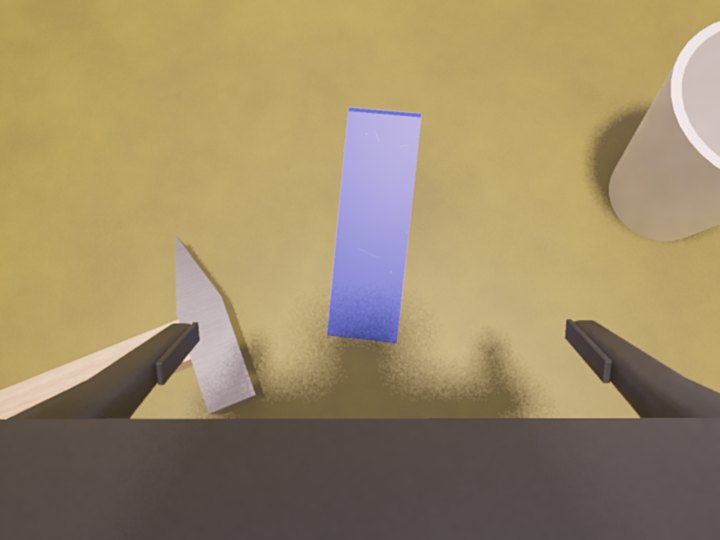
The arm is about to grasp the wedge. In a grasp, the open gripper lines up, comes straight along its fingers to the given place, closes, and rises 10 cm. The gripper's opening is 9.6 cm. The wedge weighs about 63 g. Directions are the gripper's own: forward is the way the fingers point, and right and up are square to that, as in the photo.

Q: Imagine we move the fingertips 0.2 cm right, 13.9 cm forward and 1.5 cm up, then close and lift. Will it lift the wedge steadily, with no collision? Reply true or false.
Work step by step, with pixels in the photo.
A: Open fingertips: (285, 201) and (481, 198)
Their height above the table: 0.9 cm
Way in: clear.
The fingers overlap it by 1.9 cm from their tips.
Width at the pads: 3.4 cm
Once gripped, the pads press on it about 5° from head-on.
Weight: about 63 g
Center of mass: (376, 203)
The pads can hold that.
Answer: true

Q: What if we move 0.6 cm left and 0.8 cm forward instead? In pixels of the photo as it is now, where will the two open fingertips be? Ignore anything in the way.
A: (186, 321) and (534, 319)

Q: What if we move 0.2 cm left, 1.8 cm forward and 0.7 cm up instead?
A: (210, 285) and (541, 282)

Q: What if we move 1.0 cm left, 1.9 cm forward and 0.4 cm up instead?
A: (185, 296) and (511, 293)

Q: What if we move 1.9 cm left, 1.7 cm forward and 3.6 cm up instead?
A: (141, 188) and (486, 183)

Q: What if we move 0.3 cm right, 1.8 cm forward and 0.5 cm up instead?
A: (227, 293) and (558, 290)

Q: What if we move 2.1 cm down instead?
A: (206, 402) and (559, 401)
